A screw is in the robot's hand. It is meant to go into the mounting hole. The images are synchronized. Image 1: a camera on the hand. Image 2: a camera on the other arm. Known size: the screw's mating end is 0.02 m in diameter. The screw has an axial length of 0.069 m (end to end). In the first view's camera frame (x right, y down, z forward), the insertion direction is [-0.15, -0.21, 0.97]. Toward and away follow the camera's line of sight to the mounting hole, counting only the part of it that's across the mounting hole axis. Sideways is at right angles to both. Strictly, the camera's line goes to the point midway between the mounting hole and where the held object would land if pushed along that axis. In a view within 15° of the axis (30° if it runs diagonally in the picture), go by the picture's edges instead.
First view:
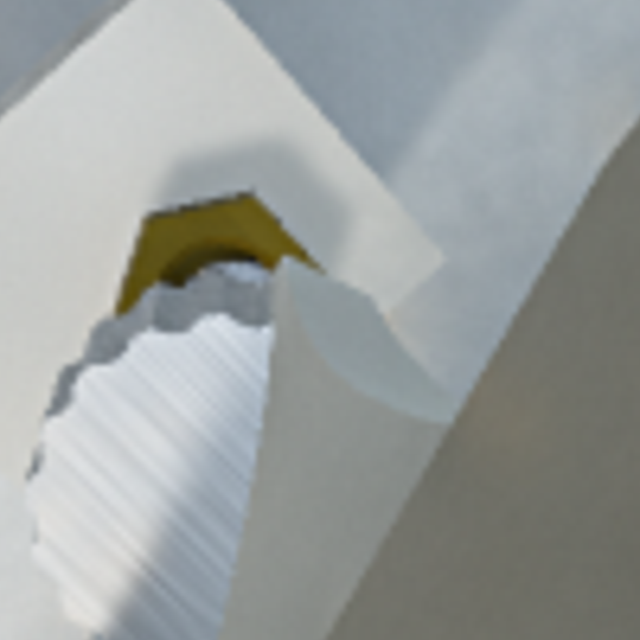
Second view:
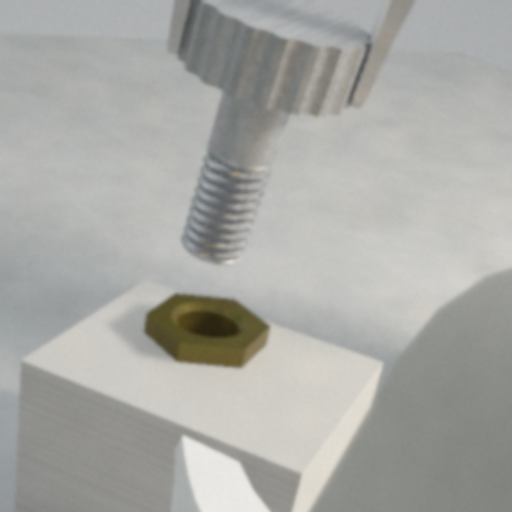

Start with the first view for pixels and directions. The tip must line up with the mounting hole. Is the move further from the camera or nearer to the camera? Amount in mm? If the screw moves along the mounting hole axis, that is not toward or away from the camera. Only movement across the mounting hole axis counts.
Further, 4 mm
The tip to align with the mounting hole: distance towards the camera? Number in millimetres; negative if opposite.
-4
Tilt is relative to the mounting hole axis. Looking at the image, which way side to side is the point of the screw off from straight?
Right
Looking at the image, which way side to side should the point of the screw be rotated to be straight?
Left
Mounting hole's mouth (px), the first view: (220, 301)
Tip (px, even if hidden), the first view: (233, 316)
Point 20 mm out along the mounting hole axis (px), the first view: (235, 330)
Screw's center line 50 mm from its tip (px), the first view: (232, 441)
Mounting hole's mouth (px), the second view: (208, 319)
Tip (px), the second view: (211, 249)
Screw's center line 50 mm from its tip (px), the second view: (261, 87)
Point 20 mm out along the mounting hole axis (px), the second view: (218, 262)
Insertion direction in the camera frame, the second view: [-0.13, 0.83, 0.54]
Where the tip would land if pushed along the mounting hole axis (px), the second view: (199, 321)
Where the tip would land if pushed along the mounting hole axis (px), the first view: (215, 282)
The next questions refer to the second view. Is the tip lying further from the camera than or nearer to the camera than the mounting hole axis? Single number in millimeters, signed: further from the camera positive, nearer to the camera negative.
-2
